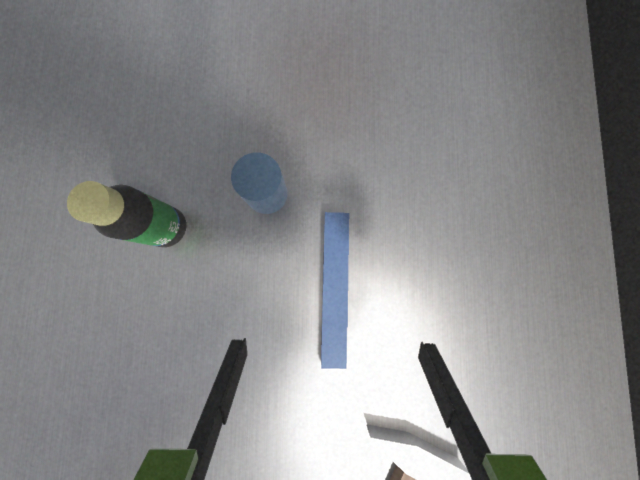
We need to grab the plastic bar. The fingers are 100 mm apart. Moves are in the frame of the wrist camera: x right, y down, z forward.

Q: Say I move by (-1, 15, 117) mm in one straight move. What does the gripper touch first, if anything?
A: The table

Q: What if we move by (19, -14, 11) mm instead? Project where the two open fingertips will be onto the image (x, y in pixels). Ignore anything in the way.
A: (282, 316) and (443, 319)

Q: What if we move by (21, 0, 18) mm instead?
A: (286, 335) and (441, 338)

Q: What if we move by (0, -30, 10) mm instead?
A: (251, 291) and (413, 294)

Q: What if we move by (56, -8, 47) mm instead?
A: (338, 312) and (472, 314)

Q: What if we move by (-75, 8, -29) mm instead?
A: (74, 385) and (282, 388)

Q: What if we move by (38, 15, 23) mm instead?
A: (313, 355) and (464, 358)

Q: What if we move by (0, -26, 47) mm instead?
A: (263, 288) and (397, 290)

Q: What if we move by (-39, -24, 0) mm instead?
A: (179, 304) and (351, 307)
